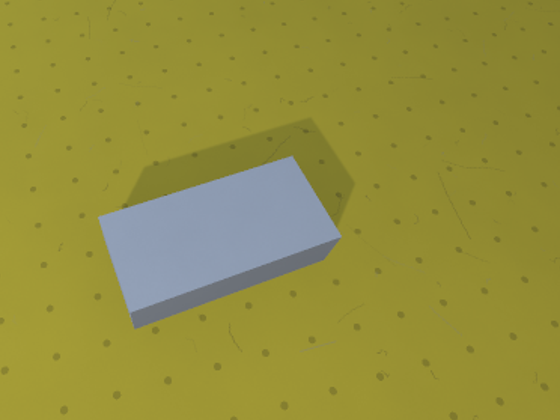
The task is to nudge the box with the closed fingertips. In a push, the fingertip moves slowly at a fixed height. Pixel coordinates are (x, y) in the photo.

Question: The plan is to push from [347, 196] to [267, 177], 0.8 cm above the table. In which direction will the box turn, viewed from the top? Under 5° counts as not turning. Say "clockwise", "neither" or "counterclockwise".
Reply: counterclockwise
